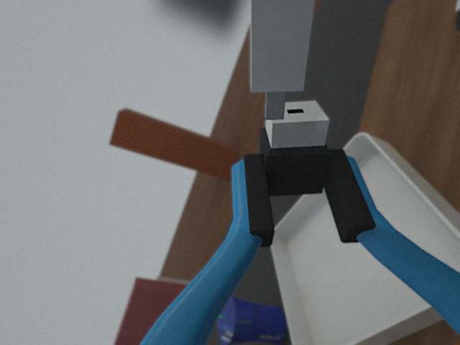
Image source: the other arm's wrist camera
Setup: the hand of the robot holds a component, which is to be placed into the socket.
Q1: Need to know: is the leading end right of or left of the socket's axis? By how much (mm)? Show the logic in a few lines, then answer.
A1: Leading end at (274, 117), socket at (295, 111)
Gap along the axis ≈ 5.0 mm
Pushed straight in, it lands at (273, 138)
Its miss has a component of 19.8 px left
Scale that way ≈ 4.27 px/mm
Offset = 19.8 / 4.27 = 4.6 mm
Final answer: 4.6 mm left
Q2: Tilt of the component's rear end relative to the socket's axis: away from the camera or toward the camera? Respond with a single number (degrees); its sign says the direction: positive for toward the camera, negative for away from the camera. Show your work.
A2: If it were straight, the component would be seen about 64° from end-on
It's seen about 64° from end-on
Its rear end leans 64 - 64 = 0°
Final answer: 0
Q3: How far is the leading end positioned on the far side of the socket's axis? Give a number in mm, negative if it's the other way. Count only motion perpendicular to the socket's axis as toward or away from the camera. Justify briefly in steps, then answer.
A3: Leading end at (274, 117), socket at (295, 111)
Gap along the axis ≈ 5.0 mm
Pushed straight in, it lands at (273, 138)
Its miss has a component of 28.1 px toward the camera
Scale that way ≈ 1.93 px/mm
Offset = 28.1 / 1.93 = 14.6 mm
Final answer: -14.6
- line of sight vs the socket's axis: 66°
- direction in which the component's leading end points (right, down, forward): [0.05, 0.79, 0.61]
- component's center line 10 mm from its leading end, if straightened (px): (276, 67)
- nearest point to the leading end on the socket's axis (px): (297, 92)
